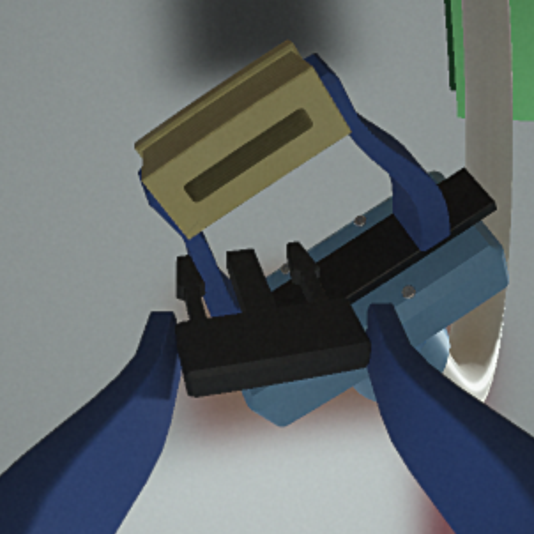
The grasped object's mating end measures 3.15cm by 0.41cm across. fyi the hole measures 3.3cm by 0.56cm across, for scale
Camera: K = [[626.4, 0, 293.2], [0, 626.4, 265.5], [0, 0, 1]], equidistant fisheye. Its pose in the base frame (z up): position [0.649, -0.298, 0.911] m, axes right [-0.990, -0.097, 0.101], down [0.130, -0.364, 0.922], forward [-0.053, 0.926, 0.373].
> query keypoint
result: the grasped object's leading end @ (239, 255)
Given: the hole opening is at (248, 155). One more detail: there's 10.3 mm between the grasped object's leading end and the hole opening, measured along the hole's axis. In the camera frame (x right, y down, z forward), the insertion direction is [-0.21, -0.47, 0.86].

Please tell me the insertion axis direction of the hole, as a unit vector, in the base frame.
[0.10, 0.99, -0.14]

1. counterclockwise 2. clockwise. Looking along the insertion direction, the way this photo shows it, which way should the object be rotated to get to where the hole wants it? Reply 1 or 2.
1

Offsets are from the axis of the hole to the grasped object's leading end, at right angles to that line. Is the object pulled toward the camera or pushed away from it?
pushed

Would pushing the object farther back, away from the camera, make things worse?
Yes

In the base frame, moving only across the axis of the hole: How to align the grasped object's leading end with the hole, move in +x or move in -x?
-x

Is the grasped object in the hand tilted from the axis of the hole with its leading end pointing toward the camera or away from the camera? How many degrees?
10° toward

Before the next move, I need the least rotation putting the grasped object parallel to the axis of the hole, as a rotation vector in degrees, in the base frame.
[9, 0, 4]

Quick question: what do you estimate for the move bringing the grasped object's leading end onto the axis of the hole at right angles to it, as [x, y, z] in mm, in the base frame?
[-5.9, -2.1, -19.4]

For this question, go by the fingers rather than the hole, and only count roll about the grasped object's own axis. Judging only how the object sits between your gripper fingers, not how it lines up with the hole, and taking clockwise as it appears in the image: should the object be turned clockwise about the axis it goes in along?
No

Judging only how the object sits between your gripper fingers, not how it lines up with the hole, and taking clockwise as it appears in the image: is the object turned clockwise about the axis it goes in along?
Yes
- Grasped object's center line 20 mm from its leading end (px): (260, 313)
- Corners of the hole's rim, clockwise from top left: (181, 186), (302, 106), (315, 125), (195, 204)
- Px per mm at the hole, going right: 4.4
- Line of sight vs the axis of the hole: 20°
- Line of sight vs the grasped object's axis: 38°
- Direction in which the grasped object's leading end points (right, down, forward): [-0.28, -0.59, 0.75]
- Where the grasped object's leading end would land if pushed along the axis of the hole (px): (233, 236)
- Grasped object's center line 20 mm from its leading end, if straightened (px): (253, 302)
